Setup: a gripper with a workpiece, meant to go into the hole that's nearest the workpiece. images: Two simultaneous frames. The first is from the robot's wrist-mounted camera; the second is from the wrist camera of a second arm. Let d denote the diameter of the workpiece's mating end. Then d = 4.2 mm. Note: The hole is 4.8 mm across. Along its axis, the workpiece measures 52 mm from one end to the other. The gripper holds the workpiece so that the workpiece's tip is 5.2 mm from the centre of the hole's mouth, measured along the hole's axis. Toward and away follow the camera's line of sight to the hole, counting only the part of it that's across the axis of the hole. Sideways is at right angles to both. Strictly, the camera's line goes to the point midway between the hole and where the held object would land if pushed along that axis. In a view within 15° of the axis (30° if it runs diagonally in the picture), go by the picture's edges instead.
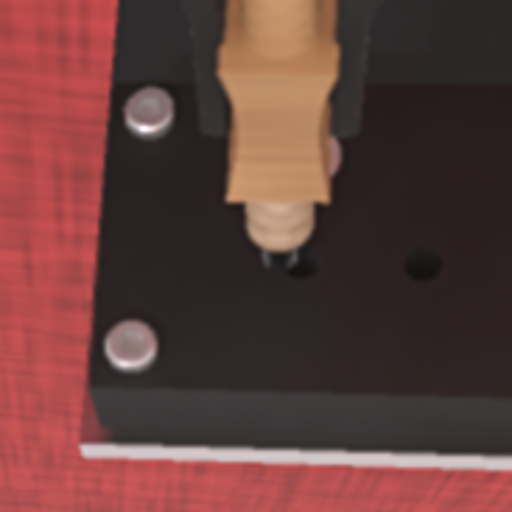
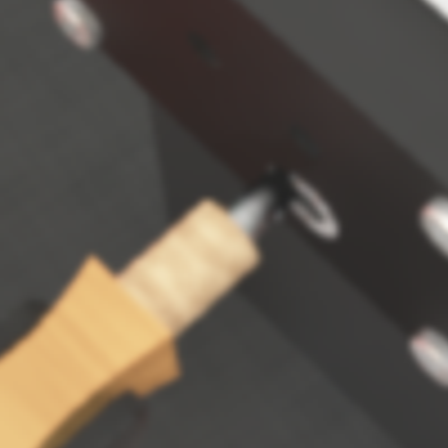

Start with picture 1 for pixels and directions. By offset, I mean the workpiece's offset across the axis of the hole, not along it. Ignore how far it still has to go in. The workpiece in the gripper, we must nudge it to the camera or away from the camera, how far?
Away from the camera, 2.3 mm.
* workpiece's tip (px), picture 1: (280, 256)
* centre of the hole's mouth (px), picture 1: (301, 262)
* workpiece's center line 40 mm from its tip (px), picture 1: (280, 36)
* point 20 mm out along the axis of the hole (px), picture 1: (304, 169)
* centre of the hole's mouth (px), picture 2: (305, 142)
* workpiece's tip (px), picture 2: (287, 181)
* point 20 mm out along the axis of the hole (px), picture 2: (163, 268)
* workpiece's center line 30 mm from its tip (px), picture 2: (63, 381)
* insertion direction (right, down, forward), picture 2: [0.69, -0.60, 0.42]
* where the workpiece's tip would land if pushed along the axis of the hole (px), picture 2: (323, 148)
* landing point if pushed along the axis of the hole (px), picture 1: (279, 278)
